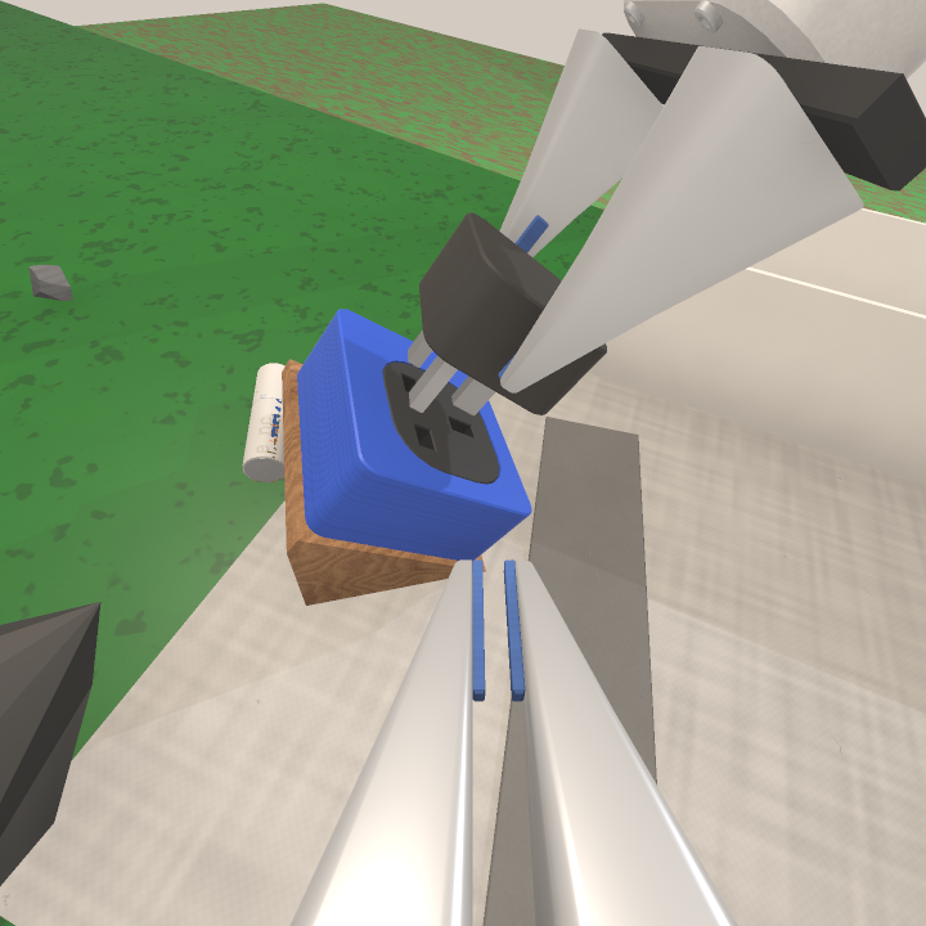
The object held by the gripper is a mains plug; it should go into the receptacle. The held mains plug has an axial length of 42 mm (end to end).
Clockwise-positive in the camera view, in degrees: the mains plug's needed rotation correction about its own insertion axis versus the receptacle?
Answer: -11°

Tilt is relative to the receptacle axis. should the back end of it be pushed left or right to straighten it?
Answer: right

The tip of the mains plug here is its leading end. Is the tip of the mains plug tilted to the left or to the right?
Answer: The tip is tilted to the right.

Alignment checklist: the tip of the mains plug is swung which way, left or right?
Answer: right

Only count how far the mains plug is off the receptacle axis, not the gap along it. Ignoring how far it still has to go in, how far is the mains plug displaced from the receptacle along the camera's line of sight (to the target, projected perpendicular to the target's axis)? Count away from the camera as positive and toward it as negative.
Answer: -3 mm

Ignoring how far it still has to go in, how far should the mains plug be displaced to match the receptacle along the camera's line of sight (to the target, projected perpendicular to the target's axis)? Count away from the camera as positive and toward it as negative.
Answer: +3 mm

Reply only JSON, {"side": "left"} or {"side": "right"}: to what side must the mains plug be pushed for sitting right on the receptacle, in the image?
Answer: {"side": "right"}

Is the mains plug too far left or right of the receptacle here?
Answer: left
